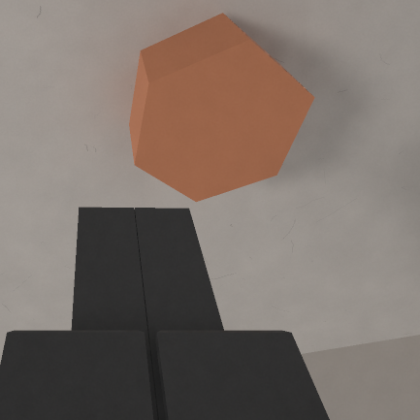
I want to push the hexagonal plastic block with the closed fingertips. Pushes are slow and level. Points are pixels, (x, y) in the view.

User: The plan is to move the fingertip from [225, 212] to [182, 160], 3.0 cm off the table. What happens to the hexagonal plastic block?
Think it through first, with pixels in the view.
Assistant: In the view, it goes mostly up.
The center of mass is at [208, 112]. Projected to the push's height, it's at [214, 125].
The push's line passes left of the center of mass.
Pushing up, left of the center of mass, turns it clockwise.
Answer: It slides, and turns clockwise by about 30° (seen from above).
